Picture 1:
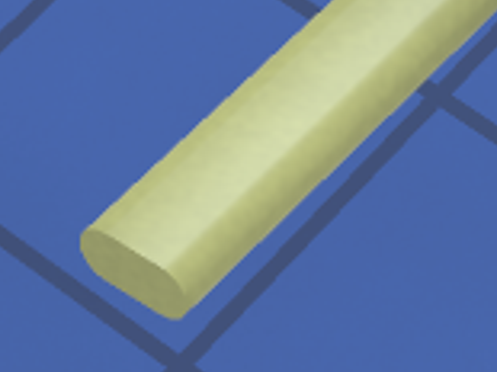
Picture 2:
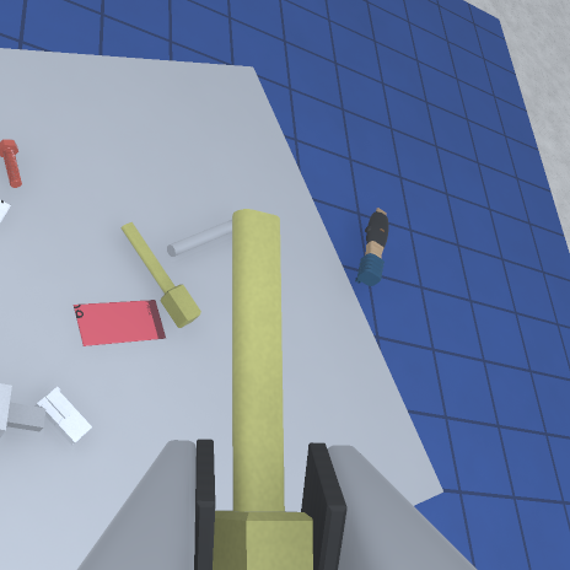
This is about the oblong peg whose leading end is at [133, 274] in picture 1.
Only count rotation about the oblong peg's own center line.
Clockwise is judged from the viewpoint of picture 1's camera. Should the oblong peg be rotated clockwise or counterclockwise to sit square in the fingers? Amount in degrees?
27° clockwise
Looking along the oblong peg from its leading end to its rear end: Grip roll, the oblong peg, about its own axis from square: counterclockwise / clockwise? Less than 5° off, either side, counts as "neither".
Counterclockwise
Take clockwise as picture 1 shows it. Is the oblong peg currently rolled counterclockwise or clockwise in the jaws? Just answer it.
Counterclockwise
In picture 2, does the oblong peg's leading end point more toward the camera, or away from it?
Away
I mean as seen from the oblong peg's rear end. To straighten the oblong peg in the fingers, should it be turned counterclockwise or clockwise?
Counterclockwise
